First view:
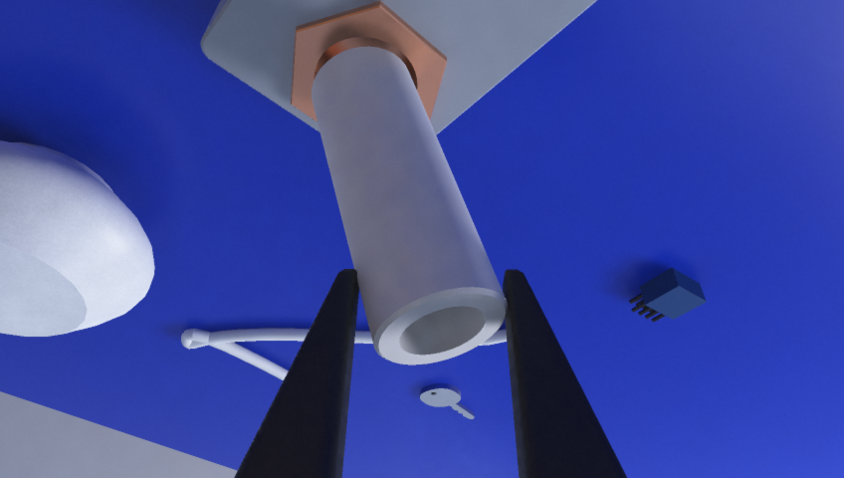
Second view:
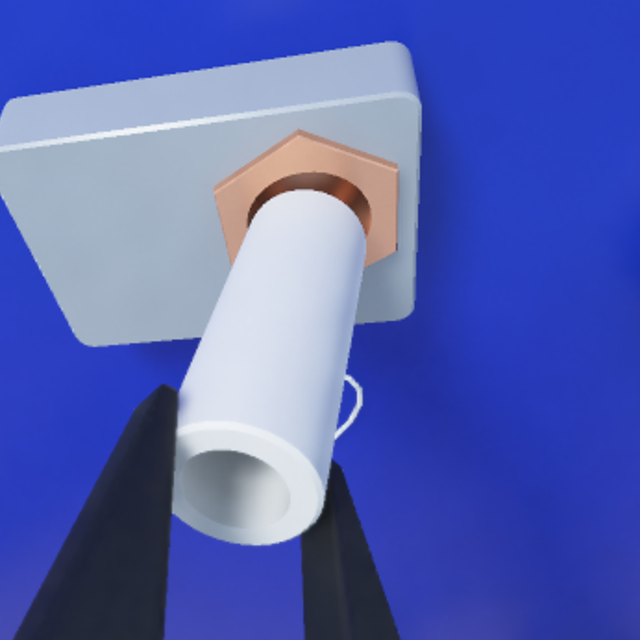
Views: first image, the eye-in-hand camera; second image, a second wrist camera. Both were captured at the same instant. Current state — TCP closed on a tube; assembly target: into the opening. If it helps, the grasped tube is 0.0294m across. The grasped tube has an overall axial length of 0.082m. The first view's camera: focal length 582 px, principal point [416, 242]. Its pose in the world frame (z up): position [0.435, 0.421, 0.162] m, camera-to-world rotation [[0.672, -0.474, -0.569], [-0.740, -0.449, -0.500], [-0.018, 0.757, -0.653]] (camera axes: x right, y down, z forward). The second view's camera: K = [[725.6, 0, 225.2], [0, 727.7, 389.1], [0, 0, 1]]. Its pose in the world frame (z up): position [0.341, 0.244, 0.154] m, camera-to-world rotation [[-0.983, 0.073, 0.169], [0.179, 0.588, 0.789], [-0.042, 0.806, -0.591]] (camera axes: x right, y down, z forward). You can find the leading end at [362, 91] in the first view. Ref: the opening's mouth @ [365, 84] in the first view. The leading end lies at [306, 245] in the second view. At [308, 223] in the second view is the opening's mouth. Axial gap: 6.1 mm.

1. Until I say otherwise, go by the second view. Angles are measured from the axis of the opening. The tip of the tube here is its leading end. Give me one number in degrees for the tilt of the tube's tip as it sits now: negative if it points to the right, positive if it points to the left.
-9.2°

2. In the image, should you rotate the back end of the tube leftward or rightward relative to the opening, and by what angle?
Rightward, 9.2°

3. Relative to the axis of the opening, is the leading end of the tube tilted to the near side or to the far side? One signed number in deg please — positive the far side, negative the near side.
13.9

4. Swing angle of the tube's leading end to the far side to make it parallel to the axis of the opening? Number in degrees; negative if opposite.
-13.9

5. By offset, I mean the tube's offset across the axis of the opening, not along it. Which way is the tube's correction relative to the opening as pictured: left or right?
Right

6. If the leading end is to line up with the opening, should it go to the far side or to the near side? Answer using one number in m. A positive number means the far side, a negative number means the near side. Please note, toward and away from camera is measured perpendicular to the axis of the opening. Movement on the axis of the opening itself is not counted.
-0.0017

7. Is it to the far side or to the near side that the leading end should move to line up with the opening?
Near side
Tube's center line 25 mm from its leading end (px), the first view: [381, 149]
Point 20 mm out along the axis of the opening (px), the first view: [360, 126]
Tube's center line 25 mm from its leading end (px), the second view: [289, 301]
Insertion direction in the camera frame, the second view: [0.04, -0.81, 0.59]
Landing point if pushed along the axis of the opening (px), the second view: [305, 229]
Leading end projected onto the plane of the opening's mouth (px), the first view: [363, 79]
